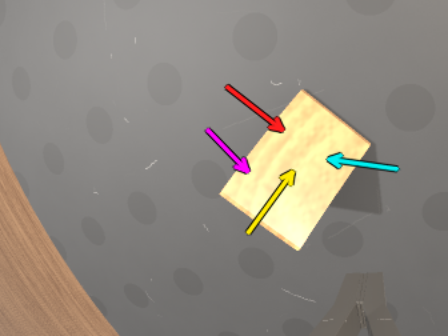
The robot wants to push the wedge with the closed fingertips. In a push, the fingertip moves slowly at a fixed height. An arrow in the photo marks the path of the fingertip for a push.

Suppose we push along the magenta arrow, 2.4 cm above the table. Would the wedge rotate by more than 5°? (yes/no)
yes
